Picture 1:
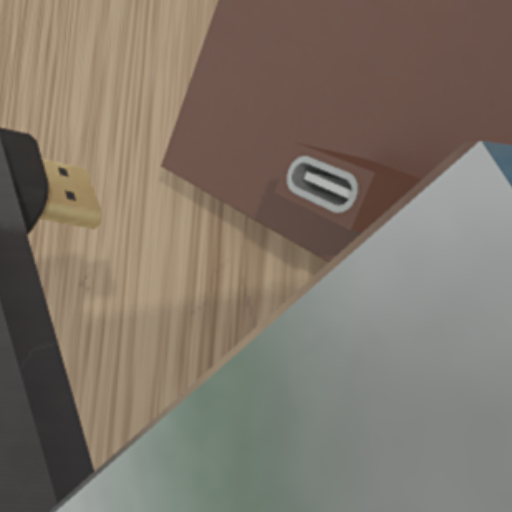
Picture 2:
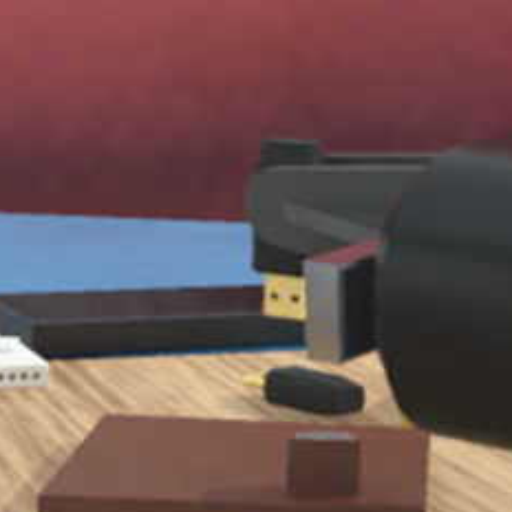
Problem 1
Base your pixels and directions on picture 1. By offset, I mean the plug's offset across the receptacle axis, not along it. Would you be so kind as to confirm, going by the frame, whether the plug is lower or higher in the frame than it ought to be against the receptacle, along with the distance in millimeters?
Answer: Lower, 6.4 mm
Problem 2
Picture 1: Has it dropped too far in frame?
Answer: Yes
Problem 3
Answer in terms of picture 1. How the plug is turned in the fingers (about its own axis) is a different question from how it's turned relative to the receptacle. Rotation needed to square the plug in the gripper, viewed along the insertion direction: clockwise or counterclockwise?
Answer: Clockwise
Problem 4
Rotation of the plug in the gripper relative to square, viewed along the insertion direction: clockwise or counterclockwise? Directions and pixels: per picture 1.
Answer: Counterclockwise
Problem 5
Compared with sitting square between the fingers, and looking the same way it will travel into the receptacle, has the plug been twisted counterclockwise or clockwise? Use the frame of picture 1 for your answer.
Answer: counterclockwise
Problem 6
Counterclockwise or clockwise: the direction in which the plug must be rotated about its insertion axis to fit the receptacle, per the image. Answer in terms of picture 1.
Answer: counterclockwise
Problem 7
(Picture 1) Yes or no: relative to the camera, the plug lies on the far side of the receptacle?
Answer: Yes
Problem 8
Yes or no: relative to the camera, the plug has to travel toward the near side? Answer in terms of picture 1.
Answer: Yes
